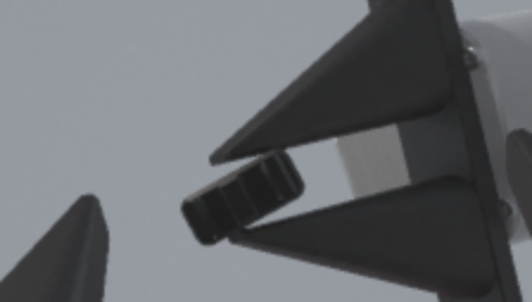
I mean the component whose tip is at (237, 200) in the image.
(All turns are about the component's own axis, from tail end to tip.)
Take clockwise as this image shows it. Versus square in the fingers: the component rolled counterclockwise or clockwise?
Counterclockwise

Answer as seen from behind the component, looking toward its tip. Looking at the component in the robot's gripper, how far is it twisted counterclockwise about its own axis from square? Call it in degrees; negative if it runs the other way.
-15

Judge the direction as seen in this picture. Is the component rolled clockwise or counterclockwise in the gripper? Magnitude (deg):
Counterclockwise, 15°

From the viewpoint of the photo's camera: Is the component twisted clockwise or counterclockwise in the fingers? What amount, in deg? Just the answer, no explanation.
Counterclockwise, 15°
